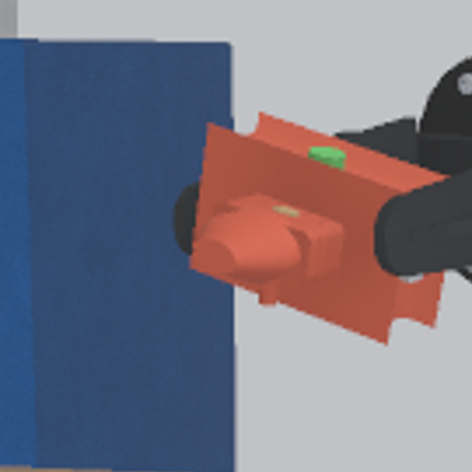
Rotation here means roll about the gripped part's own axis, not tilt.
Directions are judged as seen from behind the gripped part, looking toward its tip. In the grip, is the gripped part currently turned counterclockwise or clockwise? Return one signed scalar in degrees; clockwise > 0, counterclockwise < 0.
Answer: -15
